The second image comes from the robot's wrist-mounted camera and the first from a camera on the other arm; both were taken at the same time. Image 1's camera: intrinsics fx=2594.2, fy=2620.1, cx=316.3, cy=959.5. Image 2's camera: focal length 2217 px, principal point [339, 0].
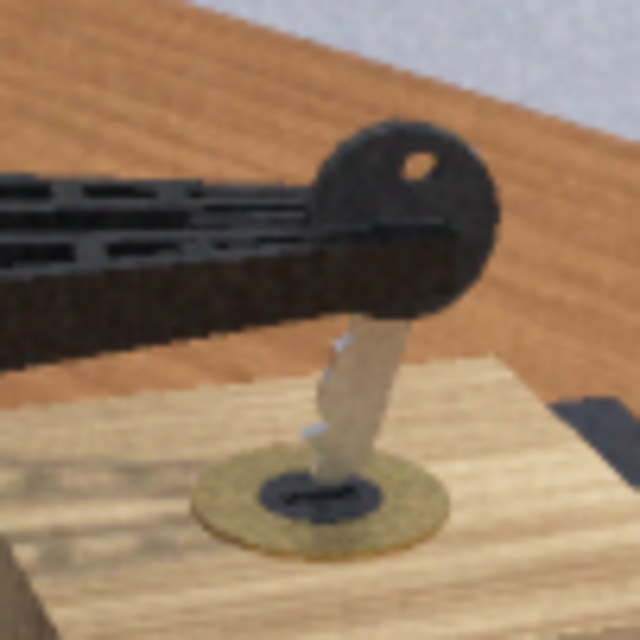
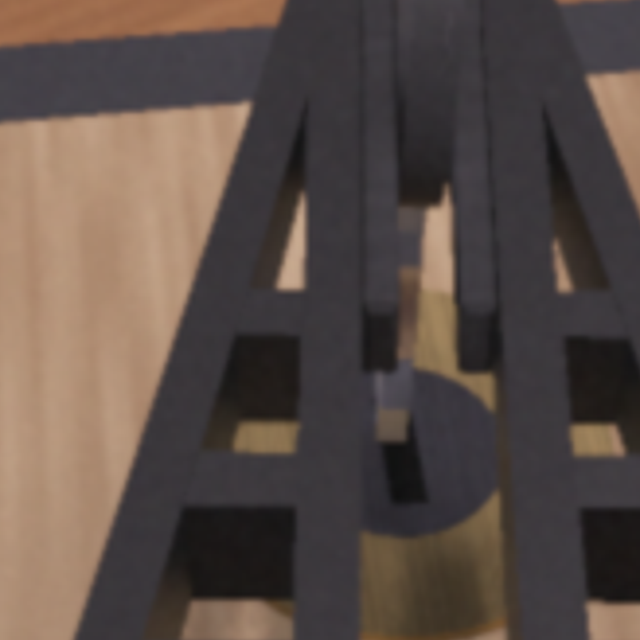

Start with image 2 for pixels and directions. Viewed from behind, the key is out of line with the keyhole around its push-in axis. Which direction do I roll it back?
Counterclockwise

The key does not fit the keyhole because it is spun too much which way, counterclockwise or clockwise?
clockwise

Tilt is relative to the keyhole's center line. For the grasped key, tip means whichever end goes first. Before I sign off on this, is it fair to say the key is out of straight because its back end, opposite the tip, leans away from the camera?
Yes

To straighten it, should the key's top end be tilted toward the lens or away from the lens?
Toward the lens, 14 degrees.

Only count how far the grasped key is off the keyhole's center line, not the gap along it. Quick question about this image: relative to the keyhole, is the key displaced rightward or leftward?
It's displaced leftward.

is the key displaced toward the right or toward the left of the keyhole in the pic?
toward the left

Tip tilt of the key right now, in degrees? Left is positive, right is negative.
+2°

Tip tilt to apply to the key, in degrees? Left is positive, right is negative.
-2°

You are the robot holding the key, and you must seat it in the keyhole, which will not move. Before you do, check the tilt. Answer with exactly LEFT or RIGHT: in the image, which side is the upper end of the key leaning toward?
RIGHT
